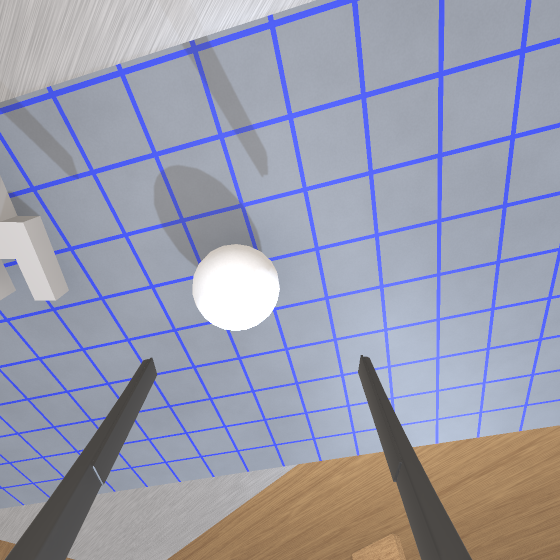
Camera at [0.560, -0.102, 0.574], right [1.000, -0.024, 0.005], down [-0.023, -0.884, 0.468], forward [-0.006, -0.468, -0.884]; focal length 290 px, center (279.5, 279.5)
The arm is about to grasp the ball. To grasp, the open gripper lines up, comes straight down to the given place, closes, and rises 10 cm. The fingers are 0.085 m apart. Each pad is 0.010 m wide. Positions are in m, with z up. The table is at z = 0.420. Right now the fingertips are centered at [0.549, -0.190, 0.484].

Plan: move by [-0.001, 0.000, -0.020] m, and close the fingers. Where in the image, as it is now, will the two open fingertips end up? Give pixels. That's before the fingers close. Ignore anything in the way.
[168, 336] and [345, 334]

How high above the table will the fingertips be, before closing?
0.044 m

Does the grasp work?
No

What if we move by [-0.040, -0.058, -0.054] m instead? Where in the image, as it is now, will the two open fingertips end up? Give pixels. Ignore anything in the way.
[144, 373] and [270, 371]

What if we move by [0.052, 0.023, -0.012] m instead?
[277, 300] and [482, 297]

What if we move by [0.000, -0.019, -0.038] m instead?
[188, 341] and [338, 339]

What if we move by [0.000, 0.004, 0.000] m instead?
[153, 359] and [360, 356]
